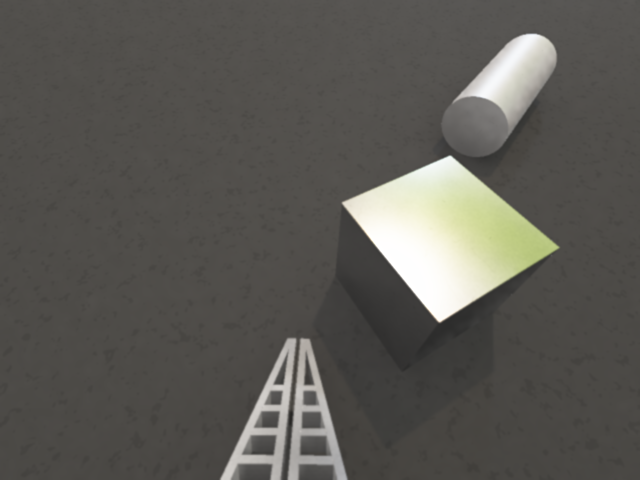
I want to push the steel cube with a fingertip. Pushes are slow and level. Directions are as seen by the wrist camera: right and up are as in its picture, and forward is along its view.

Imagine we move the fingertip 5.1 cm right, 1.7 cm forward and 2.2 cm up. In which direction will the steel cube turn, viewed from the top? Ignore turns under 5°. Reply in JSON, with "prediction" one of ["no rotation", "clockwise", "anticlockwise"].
{"prediction": "no rotation"}

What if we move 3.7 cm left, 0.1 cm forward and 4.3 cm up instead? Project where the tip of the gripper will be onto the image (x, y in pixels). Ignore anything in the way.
[208, 239]
